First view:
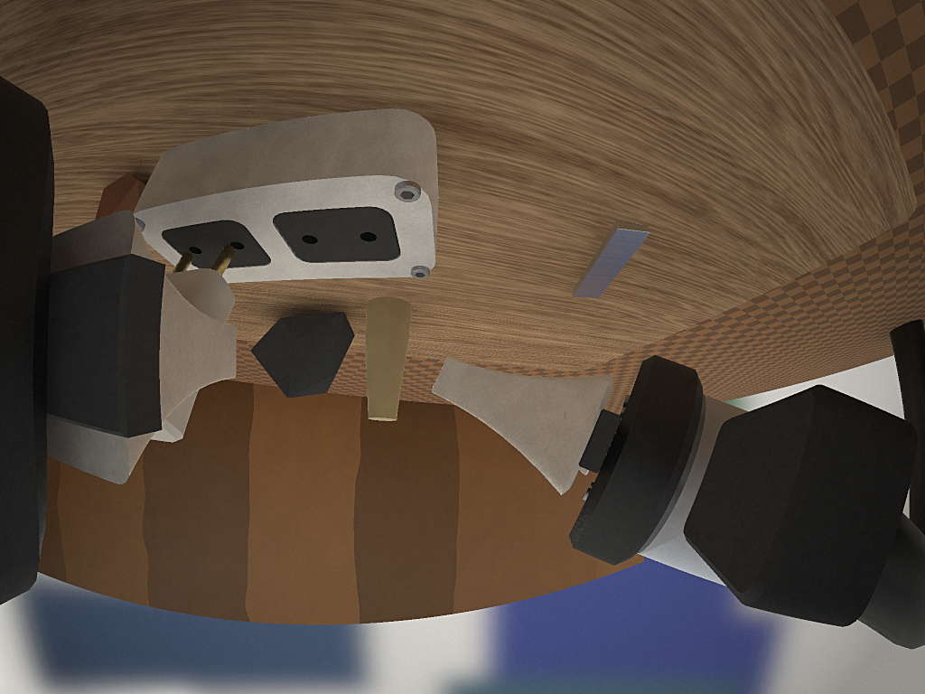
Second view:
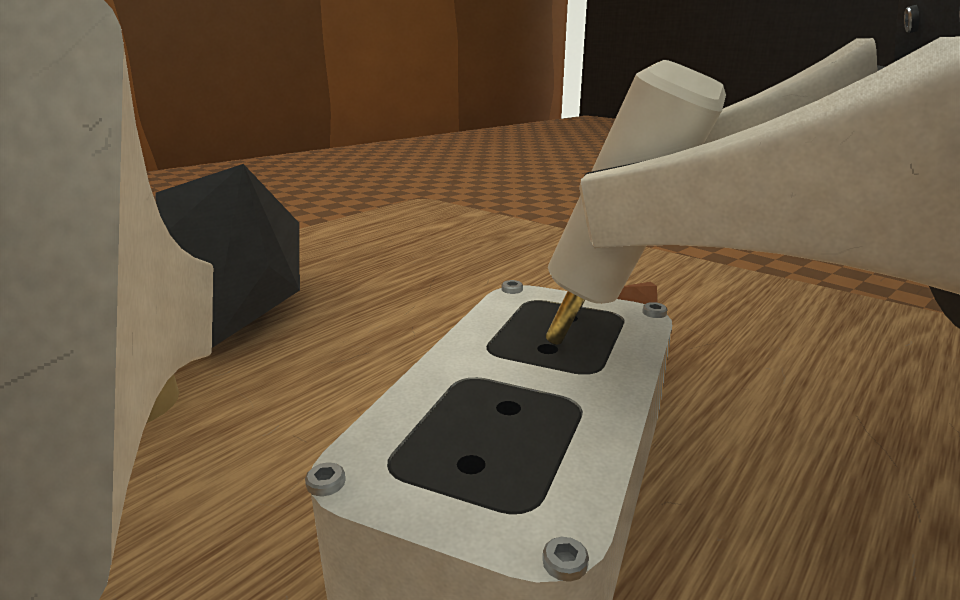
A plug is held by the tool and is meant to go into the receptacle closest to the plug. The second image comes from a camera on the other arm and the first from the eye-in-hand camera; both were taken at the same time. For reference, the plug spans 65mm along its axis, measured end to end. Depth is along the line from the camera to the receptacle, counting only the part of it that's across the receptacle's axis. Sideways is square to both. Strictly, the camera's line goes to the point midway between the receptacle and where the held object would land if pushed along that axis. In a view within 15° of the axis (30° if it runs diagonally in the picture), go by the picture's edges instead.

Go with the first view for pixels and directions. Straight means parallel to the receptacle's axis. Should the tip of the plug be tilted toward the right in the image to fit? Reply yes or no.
no

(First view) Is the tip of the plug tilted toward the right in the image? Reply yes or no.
yes

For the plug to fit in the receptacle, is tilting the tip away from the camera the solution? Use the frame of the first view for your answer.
No

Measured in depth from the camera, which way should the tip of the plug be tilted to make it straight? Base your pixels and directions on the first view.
Toward the camera

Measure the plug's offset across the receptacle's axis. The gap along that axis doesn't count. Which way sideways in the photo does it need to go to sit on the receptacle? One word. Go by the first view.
right

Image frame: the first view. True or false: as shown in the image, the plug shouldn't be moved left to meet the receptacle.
True

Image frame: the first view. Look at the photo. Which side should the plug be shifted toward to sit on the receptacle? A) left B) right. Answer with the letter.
B
